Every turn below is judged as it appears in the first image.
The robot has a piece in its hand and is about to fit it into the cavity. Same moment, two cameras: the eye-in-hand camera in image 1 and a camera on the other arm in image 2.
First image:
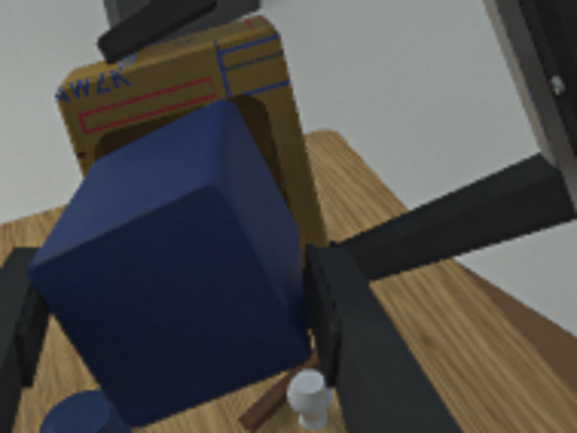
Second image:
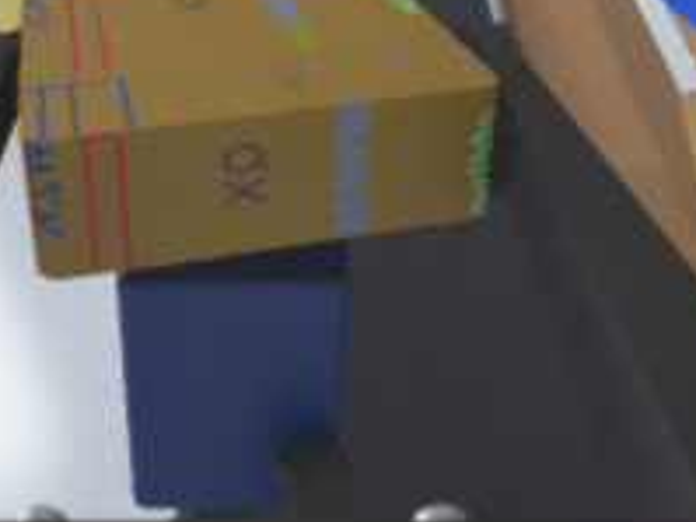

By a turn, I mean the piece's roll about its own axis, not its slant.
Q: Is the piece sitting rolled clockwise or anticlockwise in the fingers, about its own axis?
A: anticlockwise
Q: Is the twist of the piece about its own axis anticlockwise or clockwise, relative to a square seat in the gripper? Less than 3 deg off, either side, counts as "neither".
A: anticlockwise
